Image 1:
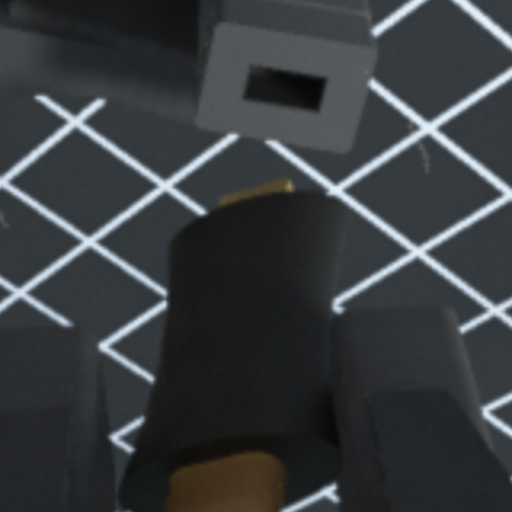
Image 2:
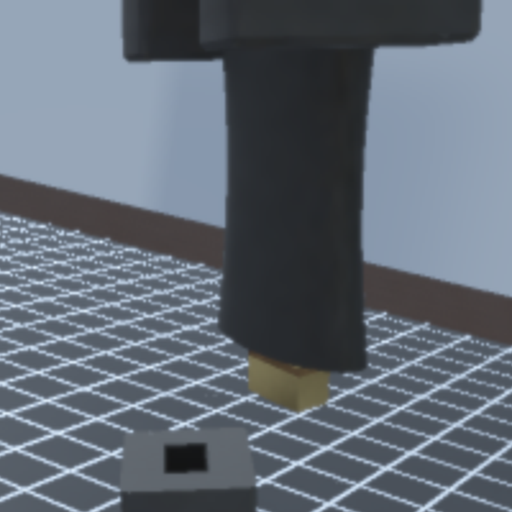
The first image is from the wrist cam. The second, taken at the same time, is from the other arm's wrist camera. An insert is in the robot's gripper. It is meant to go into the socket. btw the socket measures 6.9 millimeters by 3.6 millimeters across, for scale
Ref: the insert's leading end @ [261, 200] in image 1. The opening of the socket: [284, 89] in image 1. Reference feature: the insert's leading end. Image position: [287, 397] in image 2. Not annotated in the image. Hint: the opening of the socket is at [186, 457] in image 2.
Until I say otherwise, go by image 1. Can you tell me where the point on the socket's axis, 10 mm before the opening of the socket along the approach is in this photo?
[288, 147]
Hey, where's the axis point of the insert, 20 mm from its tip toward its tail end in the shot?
[243, 342]
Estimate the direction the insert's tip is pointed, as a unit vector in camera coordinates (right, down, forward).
[0.18, -0.49, 0.85]
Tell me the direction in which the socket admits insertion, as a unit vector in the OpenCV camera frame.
[0.10, -0.48, 0.87]
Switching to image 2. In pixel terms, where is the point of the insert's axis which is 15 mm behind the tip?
[290, 227]
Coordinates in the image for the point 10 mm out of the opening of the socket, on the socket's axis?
[181, 349]
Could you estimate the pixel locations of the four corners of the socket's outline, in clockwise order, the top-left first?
[166, 445], [205, 443], [207, 471], [166, 473]
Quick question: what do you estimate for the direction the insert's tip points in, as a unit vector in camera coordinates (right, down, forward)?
[0.06, 0.91, 0.42]
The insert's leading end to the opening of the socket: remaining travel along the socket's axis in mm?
5.4 mm
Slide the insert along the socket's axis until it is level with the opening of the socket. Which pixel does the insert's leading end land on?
[288, 455]
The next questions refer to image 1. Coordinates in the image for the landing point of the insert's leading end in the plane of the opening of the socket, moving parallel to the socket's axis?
[259, 168]
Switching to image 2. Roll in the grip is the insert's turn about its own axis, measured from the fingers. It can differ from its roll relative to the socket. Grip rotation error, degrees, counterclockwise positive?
+21°
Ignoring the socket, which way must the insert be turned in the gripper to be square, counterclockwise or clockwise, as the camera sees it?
It must be turned clockwise in the gripper.
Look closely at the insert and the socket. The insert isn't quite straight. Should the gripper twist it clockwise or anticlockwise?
clockwise
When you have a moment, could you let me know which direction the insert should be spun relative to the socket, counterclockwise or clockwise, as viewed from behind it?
Clockwise
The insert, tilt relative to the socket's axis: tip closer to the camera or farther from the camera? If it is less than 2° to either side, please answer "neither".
farther
